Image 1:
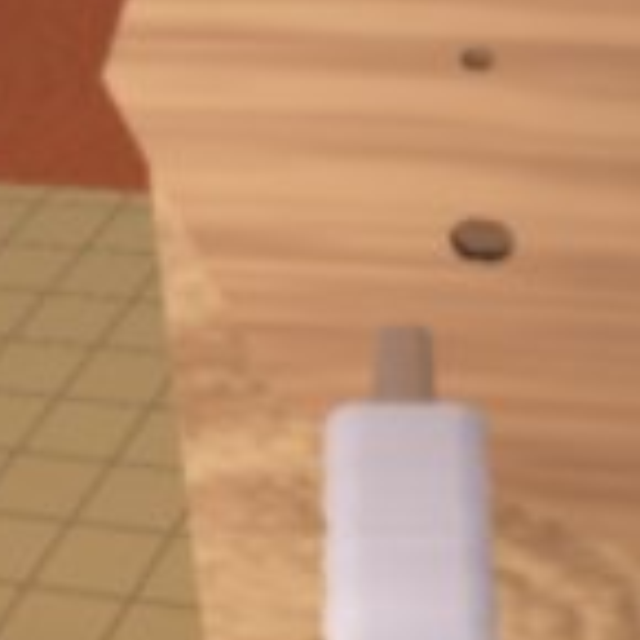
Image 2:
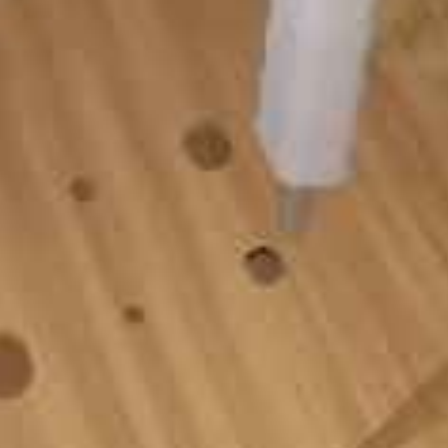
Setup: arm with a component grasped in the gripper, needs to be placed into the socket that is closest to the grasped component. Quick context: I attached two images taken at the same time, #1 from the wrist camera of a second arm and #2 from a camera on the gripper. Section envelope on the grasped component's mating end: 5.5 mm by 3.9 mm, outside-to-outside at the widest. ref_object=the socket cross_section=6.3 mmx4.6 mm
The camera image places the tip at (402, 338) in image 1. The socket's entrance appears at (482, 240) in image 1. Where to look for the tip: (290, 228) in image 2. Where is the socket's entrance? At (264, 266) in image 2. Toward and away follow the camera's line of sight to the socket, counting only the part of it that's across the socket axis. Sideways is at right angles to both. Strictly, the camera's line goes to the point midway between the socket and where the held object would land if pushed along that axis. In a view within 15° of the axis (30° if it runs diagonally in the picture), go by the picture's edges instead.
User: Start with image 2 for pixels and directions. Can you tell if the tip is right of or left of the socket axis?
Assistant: Right
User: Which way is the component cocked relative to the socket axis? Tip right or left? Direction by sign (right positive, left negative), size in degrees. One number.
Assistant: -8
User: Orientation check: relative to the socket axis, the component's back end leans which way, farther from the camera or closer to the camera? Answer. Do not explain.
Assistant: Farther
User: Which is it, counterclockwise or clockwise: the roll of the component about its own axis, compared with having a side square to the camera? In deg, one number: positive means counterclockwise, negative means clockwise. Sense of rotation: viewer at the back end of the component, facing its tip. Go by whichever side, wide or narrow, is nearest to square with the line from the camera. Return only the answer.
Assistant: 23
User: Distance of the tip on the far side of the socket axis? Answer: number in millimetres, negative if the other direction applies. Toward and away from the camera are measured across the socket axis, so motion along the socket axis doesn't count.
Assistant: -3.7
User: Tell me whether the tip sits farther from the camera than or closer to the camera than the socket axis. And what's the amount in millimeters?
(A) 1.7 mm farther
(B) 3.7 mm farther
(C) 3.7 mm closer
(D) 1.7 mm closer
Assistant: C
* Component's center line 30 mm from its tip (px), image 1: (410, 585)
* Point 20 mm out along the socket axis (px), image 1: (443, 343)
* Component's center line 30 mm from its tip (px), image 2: (319, 33)
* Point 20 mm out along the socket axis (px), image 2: (258, 187)
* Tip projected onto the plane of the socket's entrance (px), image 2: (293, 288)
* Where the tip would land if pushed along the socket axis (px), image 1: (434, 258)
